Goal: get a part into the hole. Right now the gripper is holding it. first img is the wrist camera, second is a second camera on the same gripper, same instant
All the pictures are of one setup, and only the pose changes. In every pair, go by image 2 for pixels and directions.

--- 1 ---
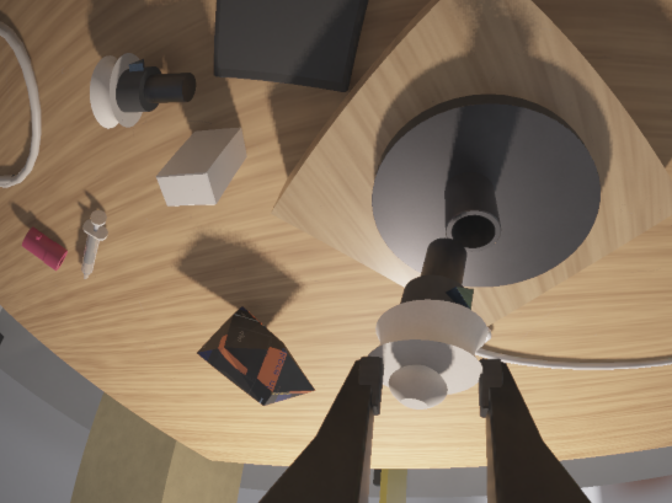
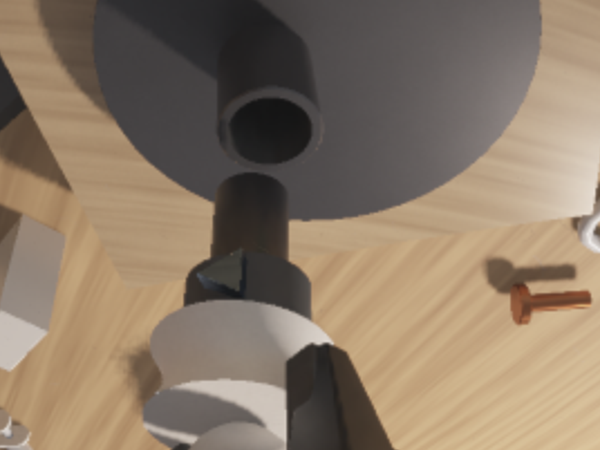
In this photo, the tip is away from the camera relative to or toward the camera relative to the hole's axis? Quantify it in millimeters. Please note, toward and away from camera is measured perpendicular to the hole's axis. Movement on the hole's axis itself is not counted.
Away, 9.4 mm
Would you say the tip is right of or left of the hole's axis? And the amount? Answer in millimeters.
Left, 4.4 mm
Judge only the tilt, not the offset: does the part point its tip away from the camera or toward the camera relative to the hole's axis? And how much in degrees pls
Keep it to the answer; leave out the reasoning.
Toward, 9°
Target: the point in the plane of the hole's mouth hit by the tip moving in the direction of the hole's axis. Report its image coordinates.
(251, 168)
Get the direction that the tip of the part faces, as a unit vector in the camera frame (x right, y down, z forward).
[0.05, -0.89, 0.45]

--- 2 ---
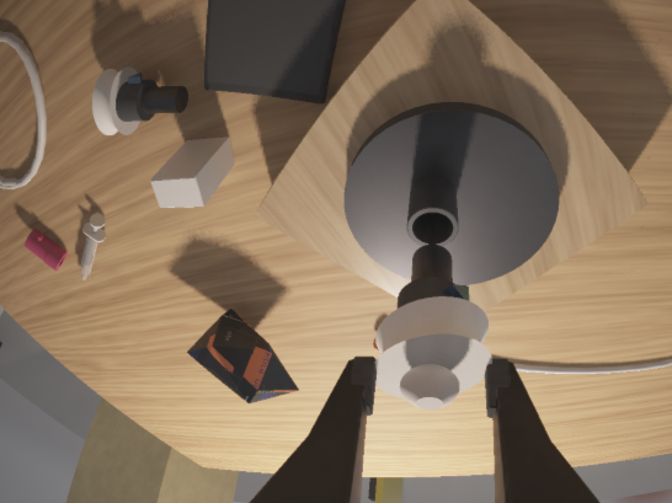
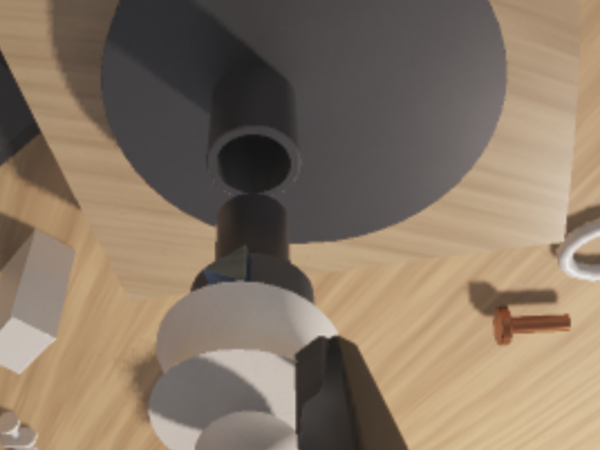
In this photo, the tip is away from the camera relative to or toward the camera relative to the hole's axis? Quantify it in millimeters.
0.0 mm
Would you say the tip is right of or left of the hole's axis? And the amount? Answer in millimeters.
0.0 mm
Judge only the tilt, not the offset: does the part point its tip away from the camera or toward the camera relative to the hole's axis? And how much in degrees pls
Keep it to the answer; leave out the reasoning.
0°
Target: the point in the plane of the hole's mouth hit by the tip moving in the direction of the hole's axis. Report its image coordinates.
(253, 164)
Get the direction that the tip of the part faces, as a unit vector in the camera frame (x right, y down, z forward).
[0.03, -0.79, 0.61]

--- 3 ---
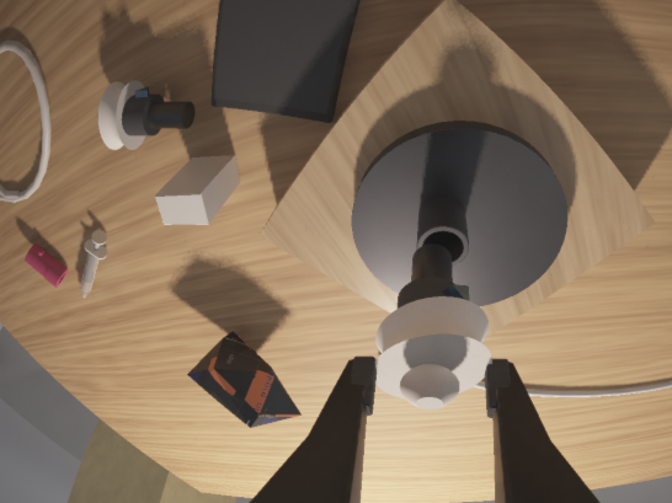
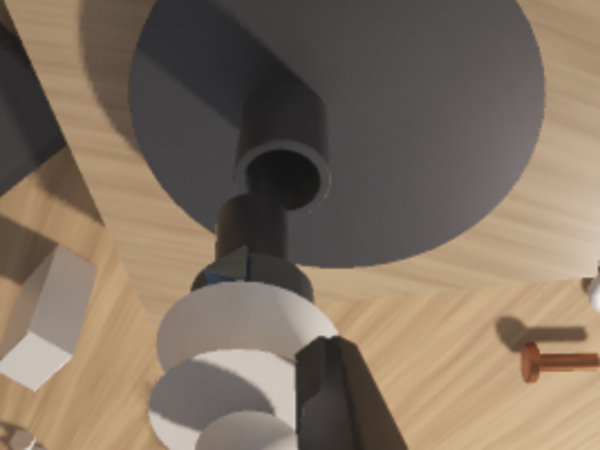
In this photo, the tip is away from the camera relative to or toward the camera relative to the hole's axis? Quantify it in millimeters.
Away, 1.5 mm
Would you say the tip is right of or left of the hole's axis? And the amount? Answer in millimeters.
Left, 5.6 mm
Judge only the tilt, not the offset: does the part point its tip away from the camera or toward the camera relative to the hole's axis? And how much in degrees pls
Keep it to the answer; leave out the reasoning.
Toward, 2°
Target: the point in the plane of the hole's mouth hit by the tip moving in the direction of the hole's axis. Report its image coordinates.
(256, 184)
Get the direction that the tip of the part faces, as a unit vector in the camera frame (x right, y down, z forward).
[0.03, -0.79, 0.61]

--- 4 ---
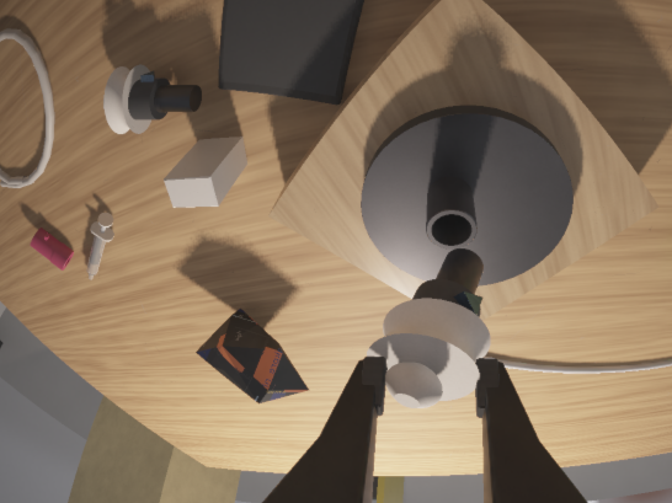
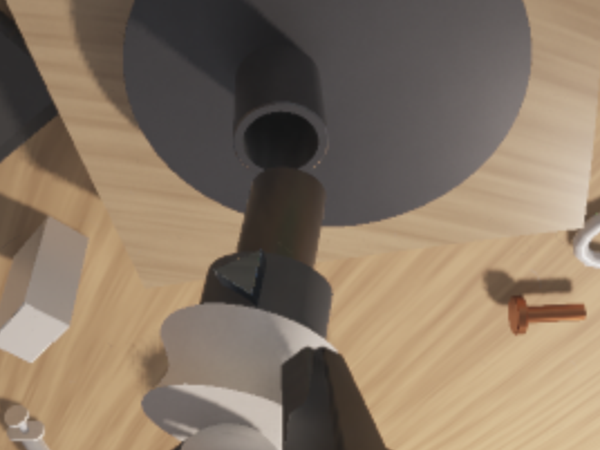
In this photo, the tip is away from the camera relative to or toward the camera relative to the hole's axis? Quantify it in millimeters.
Toward, 4.6 mm
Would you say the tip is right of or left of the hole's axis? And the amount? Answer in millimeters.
Right, 1.4 mm
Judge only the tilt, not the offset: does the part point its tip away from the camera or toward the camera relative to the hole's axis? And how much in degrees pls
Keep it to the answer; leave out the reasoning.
Toward, 14°
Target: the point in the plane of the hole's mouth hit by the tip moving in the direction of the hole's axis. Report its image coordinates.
(286, 125)
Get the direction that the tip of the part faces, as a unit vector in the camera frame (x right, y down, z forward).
[0.20, -0.91, 0.37]
